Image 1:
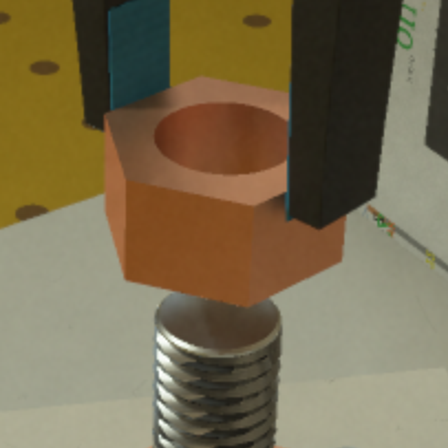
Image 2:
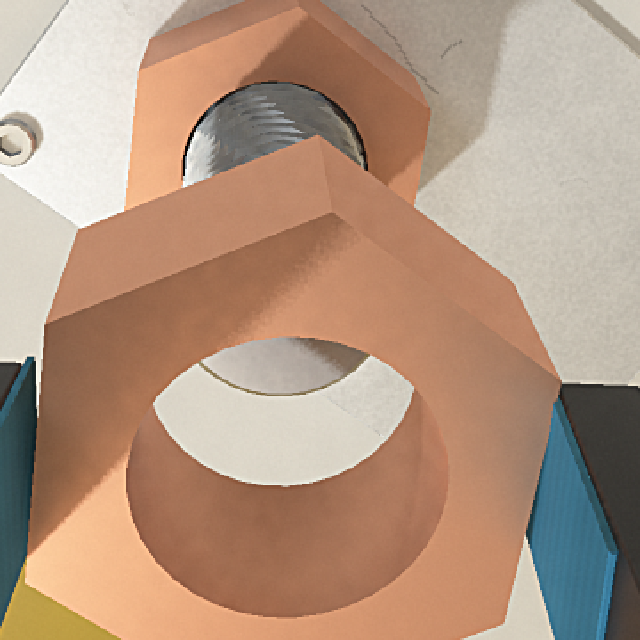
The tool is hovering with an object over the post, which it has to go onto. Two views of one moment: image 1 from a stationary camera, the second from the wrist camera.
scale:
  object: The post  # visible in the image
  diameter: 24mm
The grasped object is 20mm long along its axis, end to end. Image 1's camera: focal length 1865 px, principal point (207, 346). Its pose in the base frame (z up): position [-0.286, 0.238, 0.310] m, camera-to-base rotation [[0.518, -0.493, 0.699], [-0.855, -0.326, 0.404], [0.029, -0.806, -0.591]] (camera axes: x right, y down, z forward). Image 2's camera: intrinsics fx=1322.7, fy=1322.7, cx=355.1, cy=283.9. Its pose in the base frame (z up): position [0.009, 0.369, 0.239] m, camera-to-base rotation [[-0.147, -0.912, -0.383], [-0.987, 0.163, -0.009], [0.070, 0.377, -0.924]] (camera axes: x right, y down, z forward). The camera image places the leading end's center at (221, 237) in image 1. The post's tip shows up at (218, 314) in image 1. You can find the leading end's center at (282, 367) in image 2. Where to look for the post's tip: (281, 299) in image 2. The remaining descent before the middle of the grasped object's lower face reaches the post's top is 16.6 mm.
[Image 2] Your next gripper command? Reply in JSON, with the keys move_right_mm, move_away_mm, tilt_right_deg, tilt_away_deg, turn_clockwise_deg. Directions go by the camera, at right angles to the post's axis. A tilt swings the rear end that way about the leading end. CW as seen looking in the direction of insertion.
{"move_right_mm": 0.2, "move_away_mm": 0.2, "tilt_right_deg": 0, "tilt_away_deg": 0, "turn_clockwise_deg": 0}
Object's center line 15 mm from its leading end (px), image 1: (224, 164)
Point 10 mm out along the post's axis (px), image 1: (220, 269)
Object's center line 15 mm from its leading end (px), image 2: (287, 449)
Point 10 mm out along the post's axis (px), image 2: (283, 339)
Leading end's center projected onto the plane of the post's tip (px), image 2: (279, 297)
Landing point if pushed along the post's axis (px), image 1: (218, 313)
